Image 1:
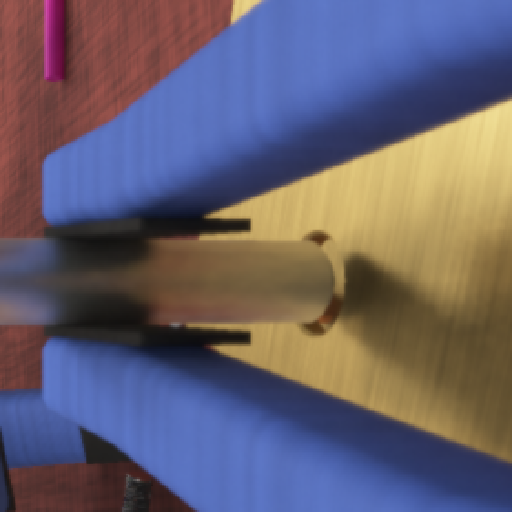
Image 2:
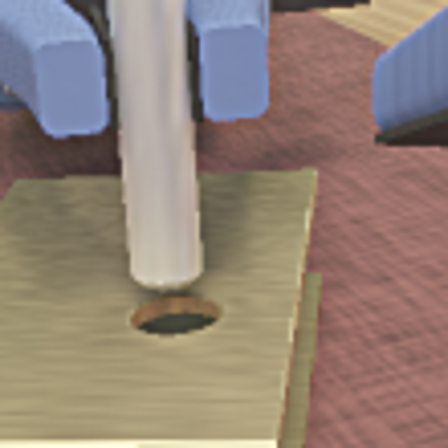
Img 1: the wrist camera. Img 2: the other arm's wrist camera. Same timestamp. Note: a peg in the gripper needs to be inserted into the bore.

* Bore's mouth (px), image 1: [315, 284]
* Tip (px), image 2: [167, 281]
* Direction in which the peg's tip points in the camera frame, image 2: [0.06, 0.92, 0.39]
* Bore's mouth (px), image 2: [175, 313]
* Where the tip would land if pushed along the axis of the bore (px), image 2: [169, 298]
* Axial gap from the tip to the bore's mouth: 2.4 mm
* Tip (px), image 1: [317, 281]
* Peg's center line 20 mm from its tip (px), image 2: [155, 129]
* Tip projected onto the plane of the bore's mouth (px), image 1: [337, 282]
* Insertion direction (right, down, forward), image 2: [0.08, 0.89, 0.44]
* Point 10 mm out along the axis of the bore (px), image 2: [168, 240]
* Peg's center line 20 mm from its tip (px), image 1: [155, 281]
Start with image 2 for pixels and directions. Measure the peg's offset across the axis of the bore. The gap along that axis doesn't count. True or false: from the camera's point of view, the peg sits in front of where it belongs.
False
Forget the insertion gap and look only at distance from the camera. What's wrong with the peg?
Too far from the camera.
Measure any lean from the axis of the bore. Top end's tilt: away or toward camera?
away
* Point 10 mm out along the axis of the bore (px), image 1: [235, 281]
